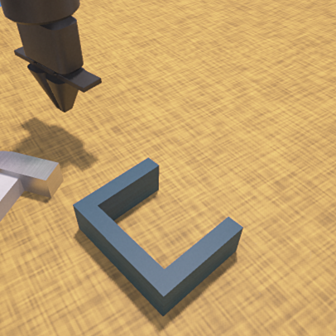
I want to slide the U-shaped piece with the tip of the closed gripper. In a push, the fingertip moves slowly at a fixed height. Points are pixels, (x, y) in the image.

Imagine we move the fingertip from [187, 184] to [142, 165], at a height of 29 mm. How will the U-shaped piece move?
It slides, and turns counterclockwise by about 15° (seen from above).
